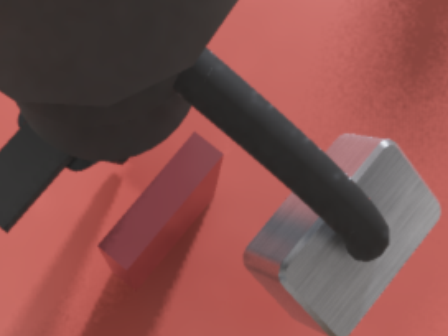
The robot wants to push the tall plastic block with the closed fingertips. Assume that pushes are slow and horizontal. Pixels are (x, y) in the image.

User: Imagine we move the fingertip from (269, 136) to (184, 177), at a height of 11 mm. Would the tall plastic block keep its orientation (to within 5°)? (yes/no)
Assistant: no
